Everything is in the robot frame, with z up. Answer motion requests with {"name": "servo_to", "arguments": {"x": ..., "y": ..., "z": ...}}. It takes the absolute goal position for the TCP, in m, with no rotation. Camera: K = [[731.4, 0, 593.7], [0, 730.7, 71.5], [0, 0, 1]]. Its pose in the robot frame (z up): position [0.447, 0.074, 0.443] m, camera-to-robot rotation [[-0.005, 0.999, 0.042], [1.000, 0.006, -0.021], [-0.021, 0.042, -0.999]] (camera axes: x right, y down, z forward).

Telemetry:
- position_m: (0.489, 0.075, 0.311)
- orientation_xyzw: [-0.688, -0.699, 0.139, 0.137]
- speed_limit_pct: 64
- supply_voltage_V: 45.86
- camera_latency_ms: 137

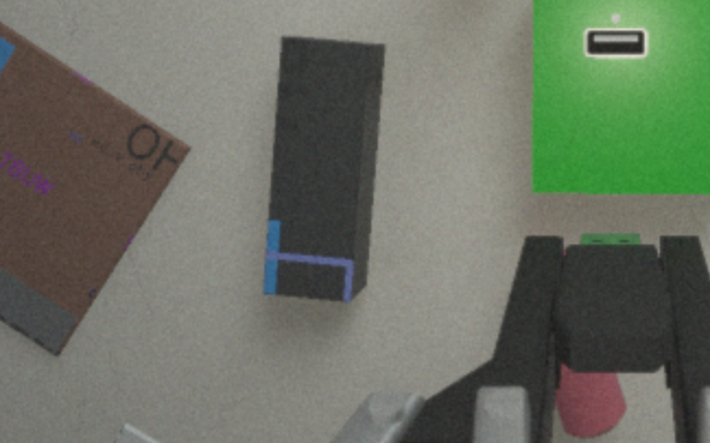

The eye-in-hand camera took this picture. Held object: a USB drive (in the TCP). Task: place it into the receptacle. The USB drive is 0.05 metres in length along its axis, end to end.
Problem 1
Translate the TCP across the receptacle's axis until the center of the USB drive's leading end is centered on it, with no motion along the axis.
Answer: {"name": "servo_to", "arguments": {"x": 0.448, "y": 0.076, "z": 0.311}}
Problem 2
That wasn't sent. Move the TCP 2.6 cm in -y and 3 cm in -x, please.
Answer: {"name": "servo_to", "arguments": {"x": 0.459, "y": 0.049, "z": 0.311}}
